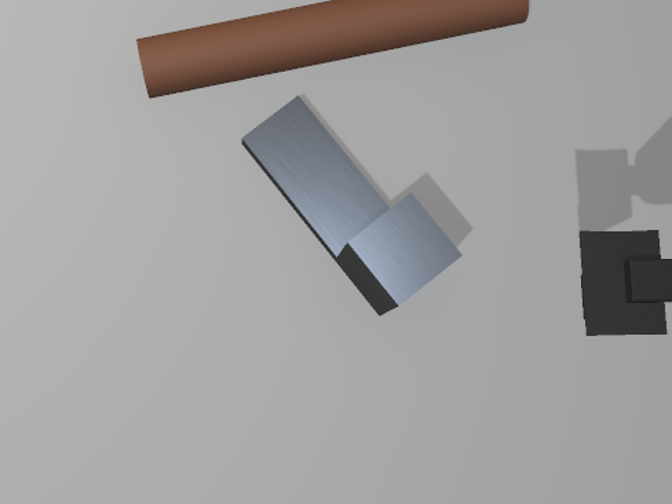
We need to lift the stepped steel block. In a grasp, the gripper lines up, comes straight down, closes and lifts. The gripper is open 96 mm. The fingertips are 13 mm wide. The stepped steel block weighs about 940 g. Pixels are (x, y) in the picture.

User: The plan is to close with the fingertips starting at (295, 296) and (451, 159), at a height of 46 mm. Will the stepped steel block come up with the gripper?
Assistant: Yes.
